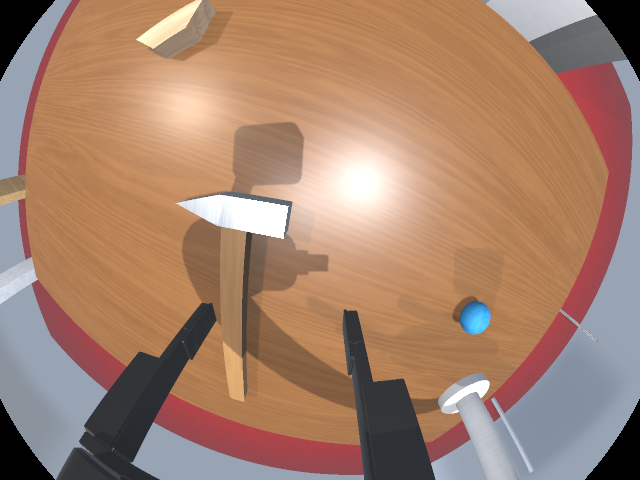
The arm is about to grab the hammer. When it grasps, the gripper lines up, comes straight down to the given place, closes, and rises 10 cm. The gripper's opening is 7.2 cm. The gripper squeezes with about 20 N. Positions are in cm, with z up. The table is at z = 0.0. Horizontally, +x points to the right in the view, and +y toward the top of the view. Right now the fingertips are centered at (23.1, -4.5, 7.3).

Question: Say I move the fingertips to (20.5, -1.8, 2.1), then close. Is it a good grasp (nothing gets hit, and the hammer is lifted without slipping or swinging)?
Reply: No.

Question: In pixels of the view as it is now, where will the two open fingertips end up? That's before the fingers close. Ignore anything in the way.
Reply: (207, 239) and (300, 240)

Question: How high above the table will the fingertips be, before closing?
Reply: 2.1 cm

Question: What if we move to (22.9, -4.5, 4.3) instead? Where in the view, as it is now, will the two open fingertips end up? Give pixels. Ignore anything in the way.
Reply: (229, 286) and (336, 290)

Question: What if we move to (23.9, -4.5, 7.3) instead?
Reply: (227, 312) and (358, 318)

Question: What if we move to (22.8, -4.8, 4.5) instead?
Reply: (228, 291) and (334, 295)

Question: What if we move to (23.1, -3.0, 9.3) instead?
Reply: (190, 309) and (348, 319)

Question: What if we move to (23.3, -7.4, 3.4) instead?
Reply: (245, 313) and (339, 317)

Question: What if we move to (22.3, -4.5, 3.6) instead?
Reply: (224, 281) and (325, 285)

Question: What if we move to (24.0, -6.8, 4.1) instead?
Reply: (249, 313) and (350, 316)
